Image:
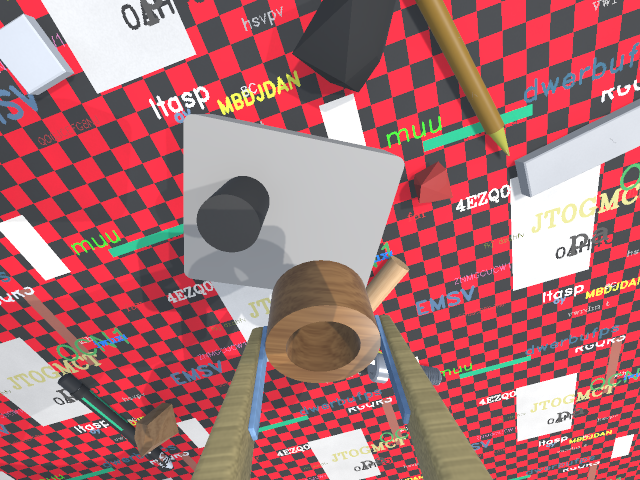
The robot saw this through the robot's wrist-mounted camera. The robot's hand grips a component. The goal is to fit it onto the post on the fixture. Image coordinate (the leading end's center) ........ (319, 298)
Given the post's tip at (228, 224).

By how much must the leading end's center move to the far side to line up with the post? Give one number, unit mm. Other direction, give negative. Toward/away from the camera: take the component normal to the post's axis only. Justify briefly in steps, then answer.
Leading end at (319, 298), post at (228, 224)
Gap along the axis ≈ 9.1 mm
Pushed straight on, it lands at (318, 284)
Its miss has a component of 42.5 px to the far side
Scale that way ≈ 2.42 px/mm
Offset = 42.5 / 2.42 = 17.6 mm
Answer: -17.6
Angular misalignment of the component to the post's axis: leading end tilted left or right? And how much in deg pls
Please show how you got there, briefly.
Leading end at (319, 298)
20 mm back along its center line: (323, 345)
If it were straight, that would be at (322, 340)
The difference has a component of 2.0 px right
At about 3.36 px/mm, that's 2.0 / 3.36 = 0.6 mm
Its rear end leans asin(0.6 / 20) = 2° that way, so its leading end points left
Answer: 2° left
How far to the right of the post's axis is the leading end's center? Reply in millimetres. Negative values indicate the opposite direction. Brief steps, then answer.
Leading end at (319, 298), post at (228, 224)
Gap along the axis ≈ 9.1 mm
Pushed straight on, it lands at (318, 284)
Its miss has a component of 98.5 px right
Scale that way ≈ 2.78 px/mm
Offset = 98.5 / 2.78 = 35.4 mm
Answer: 35.4
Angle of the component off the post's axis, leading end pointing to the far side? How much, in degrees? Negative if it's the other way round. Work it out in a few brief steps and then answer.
Leading end at (319, 298)
20 mm back along its center line: (323, 345)
If it were straight, that would be at (322, 340)
The difference has a component of 4.8 px to the far side
At about 2.66 px/mm, that's 4.8 / 2.66 = 1.8 mm
Its rear end leans asin(1.8 / 20) = 5° that way, so its leading end points to the near side
Answer: -5
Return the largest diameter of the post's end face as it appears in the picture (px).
65
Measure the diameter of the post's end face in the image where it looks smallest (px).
56
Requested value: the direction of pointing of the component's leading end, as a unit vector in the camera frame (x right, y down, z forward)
[-0.06, -0.50, 0.86]
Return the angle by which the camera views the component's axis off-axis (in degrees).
42
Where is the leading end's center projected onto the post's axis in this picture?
(221, 235)
